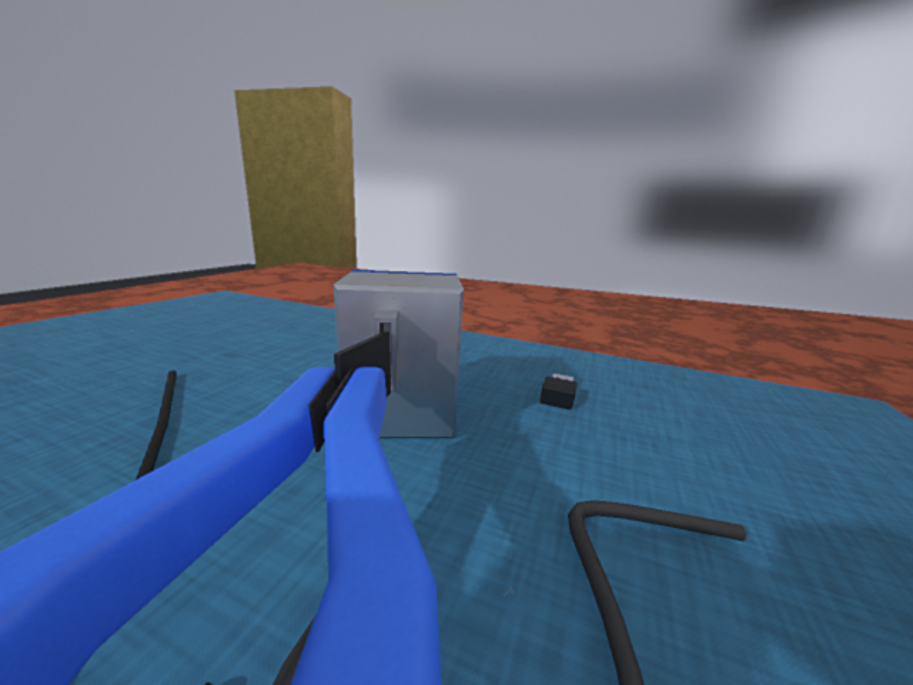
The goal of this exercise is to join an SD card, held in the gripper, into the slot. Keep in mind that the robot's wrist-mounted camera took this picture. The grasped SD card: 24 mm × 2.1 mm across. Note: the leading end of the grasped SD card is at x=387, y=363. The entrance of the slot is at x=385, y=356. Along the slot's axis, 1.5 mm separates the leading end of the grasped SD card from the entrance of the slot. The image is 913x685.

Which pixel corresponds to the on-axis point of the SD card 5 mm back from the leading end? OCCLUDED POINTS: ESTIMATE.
x=381, y=366

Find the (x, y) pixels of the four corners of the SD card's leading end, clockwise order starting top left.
x=384, y=331, x=389, y=331, x=391, y=393, x=386, y=392

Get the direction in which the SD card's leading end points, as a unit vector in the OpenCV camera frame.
[0.27, -0.23, 0.94]

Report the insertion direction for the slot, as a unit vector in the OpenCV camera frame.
[-0.08, -0.32, 0.94]

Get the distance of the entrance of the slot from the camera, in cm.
14.0 cm

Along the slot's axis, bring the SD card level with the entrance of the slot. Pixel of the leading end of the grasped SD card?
x=388, y=361

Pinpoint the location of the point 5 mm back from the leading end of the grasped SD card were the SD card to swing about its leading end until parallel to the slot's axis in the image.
x=386, y=368

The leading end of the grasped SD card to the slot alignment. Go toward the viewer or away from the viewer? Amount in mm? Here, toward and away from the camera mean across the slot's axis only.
2 mm toward

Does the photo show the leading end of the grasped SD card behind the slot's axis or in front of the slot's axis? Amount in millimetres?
2 mm behind

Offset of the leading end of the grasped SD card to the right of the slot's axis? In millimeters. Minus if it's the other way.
1

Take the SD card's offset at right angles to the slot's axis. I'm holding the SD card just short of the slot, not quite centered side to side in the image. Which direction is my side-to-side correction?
Leftward.

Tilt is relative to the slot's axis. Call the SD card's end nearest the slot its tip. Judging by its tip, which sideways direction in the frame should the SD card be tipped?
Left

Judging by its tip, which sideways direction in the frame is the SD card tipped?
Right

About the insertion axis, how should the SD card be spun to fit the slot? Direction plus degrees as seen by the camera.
CW 3°

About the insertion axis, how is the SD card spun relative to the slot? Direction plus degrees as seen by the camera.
CCW 3°

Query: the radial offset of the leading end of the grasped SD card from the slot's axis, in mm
2
